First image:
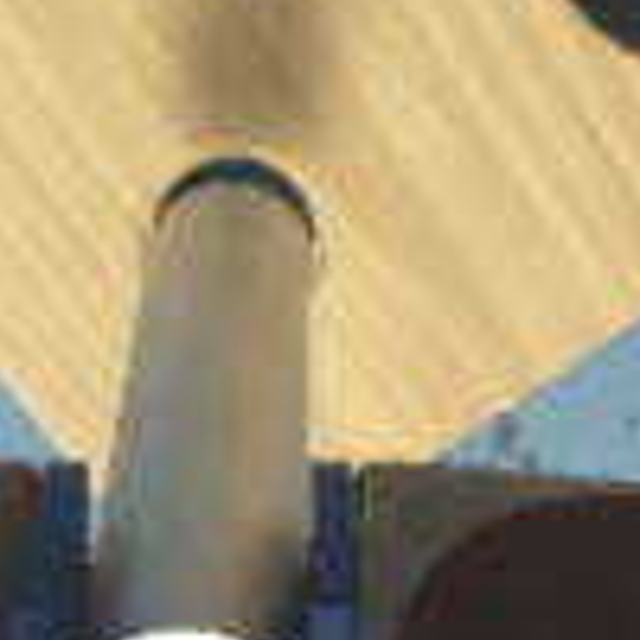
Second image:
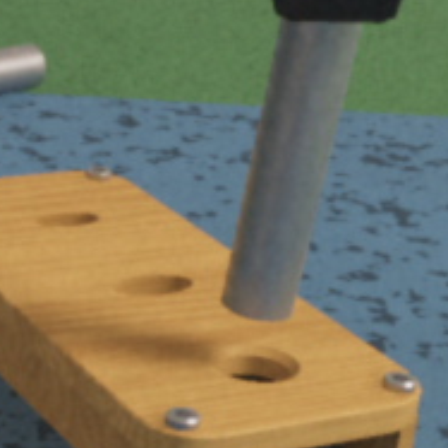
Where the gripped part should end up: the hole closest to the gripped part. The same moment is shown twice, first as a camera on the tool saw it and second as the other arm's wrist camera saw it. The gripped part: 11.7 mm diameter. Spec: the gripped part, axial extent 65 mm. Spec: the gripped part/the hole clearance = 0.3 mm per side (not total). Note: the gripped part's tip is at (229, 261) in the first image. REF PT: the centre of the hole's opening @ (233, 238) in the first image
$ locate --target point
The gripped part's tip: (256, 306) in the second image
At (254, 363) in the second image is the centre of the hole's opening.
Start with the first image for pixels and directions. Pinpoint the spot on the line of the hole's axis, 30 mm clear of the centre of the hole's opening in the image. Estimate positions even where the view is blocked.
(218, 361)

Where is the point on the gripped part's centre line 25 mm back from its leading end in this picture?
(215, 403)

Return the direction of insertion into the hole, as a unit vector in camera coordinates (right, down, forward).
[-0.13, -0.39, 0.91]

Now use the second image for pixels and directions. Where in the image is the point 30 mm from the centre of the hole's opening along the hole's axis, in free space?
(278, 183)

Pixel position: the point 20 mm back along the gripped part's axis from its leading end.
(283, 186)

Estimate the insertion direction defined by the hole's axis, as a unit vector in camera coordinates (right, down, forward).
[-0.07, 0.85, 0.53]

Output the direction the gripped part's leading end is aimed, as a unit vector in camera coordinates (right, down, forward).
[-0.15, 0.83, 0.54]

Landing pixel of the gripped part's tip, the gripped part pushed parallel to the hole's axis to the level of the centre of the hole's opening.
(249, 362)

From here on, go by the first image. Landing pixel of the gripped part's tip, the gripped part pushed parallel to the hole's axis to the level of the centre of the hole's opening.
(233, 226)

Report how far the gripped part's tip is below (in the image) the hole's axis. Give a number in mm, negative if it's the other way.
-1.0

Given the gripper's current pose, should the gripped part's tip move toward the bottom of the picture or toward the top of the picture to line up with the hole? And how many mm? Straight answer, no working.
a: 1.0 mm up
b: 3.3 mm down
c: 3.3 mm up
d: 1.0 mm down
d

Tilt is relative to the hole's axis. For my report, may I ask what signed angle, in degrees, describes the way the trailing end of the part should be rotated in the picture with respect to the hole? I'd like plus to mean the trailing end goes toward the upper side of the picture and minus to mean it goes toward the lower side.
+5°

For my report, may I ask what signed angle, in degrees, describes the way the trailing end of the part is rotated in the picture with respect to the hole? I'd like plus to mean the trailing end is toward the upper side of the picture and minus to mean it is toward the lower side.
-5°
